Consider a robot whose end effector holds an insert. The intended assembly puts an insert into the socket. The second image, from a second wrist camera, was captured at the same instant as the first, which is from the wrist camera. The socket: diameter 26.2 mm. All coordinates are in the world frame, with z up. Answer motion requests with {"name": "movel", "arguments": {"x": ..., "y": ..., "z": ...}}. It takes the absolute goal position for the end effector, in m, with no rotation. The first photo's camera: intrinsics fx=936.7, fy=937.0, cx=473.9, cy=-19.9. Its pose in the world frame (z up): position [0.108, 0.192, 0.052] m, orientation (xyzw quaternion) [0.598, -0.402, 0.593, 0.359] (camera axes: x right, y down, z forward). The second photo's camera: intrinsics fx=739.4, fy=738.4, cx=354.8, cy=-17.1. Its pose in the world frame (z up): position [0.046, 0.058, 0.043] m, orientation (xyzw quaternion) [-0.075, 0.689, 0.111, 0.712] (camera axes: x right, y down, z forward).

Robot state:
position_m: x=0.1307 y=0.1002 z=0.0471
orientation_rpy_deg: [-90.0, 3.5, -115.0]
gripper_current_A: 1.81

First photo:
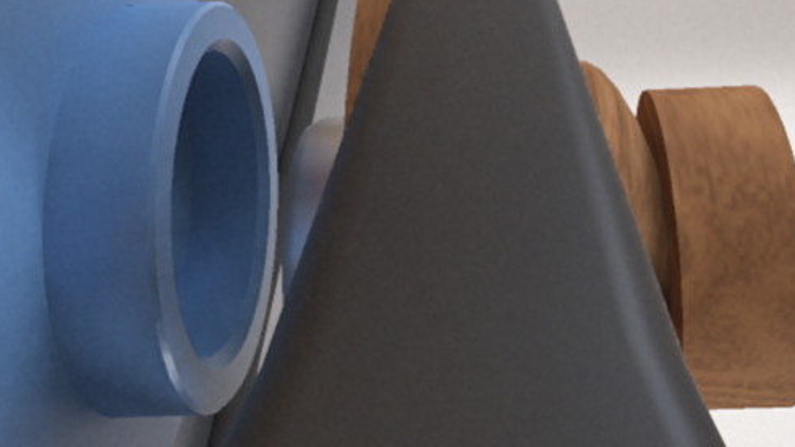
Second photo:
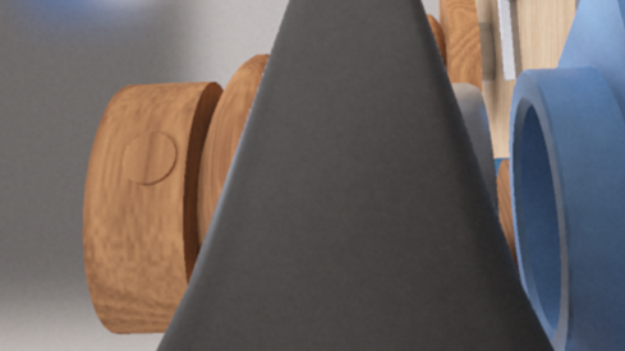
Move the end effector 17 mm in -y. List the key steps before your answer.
Now at x=0.1307 y=0.1002 z=0.0471
Move by x=0.0000 y=-0.0170 z=0.0000
x: 0.1307 + 0.0000 = 0.1307
y: 0.1002 - 0.0170 = 0.0832
z: 0.0471 + 0.0000 = 0.0471
Final answer: {"name": "movel", "arguments": {"x": 0.1307, "y": 0.0832, "z": 0.0471}}
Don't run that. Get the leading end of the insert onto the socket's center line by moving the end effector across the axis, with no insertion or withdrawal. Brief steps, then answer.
Now at x=0.1307 y=0.1002 z=0.0471
Move by x=0.0043 y=0.0058 z=0.0000
x: 0.1307 + 0.0043 = 0.1350
y: 0.1002 + 0.0058 = 0.1060
z: 0.0471 + 0.0000 = 0.0471
Final answer: {"name": "movel", "arguments": {"x": 0.1350, "y": 0.1060, "z": 0.0471}}
